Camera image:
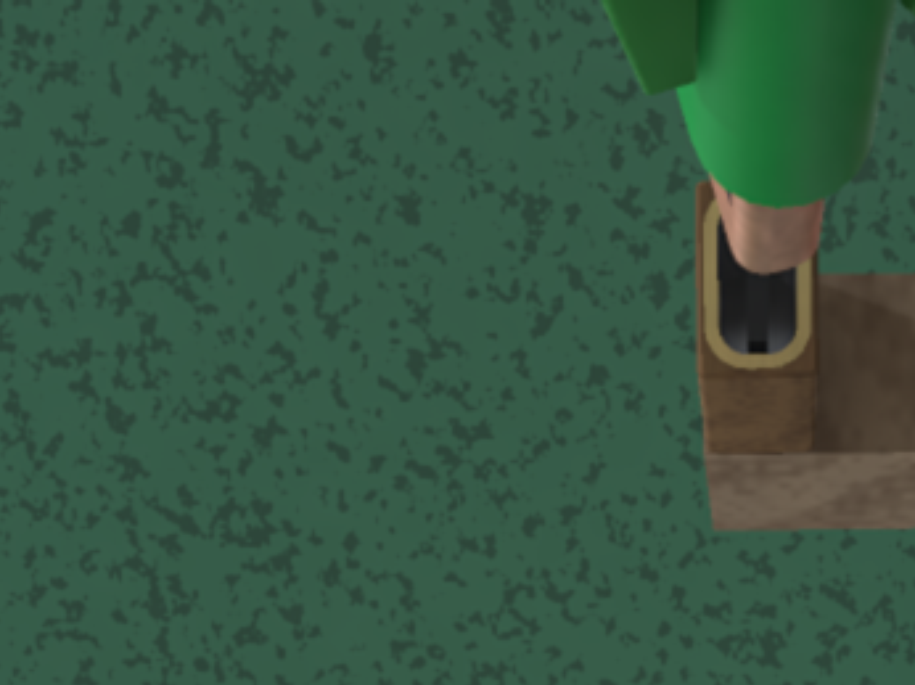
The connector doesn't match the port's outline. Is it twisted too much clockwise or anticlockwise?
anticlockwise
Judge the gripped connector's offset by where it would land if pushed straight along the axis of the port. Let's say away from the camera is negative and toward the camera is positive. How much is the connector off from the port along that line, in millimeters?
+6.4 mm
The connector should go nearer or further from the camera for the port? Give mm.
Further, 6.4 mm.
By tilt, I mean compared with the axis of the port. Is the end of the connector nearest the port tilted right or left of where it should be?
left
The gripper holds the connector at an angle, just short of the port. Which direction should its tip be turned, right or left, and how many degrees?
Right, 2.1 degrees
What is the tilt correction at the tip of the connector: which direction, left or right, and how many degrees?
Right, 2.1°
